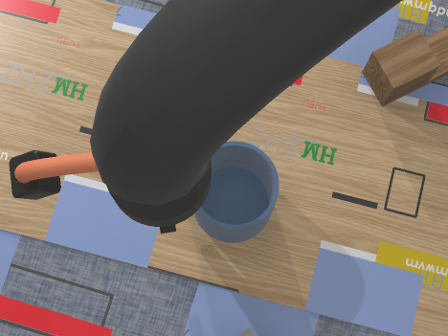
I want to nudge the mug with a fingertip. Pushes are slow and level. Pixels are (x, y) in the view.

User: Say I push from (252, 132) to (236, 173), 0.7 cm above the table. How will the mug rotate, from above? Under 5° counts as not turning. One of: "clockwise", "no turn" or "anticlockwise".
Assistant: no turn

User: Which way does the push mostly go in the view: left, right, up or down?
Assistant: down
